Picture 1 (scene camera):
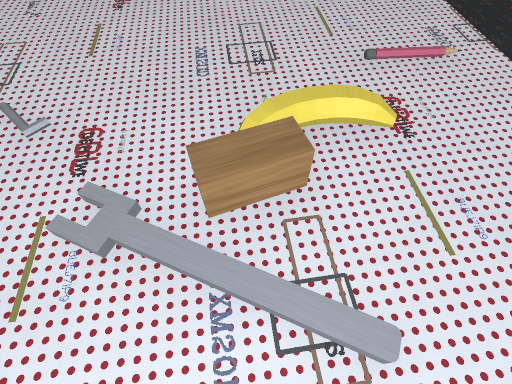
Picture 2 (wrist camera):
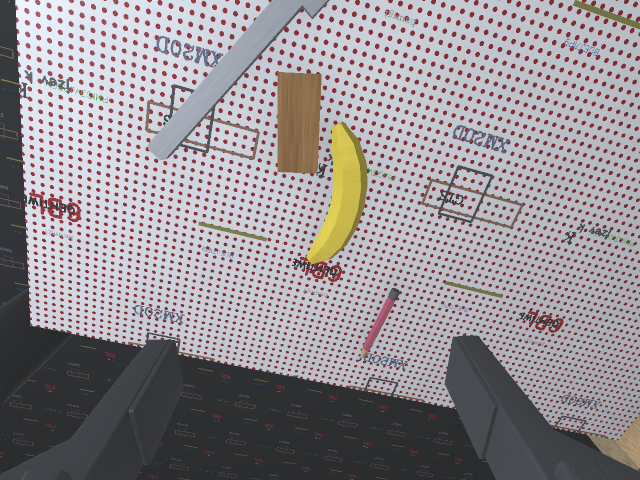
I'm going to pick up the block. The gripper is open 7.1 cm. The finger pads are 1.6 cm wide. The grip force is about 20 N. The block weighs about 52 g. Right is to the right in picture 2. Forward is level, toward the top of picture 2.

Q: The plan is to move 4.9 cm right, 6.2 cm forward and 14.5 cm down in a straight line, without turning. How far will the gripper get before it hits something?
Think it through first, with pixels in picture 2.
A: Path of the gripper's tip: (315, 362) to (395, 103)
Height above the table: 24.0 cm to 9.5 cm
Nothing is in the way.
Answer: All the way
